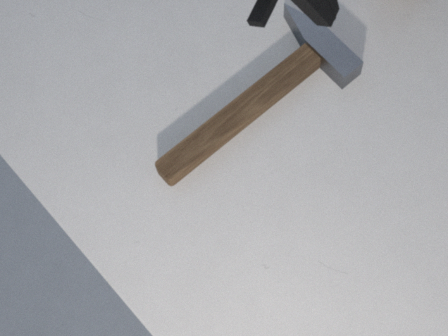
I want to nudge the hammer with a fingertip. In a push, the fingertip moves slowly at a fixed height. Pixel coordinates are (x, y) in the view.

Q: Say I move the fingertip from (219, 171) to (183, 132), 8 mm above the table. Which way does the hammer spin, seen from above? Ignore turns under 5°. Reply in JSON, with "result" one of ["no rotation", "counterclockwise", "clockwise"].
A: {"result": "clockwise"}
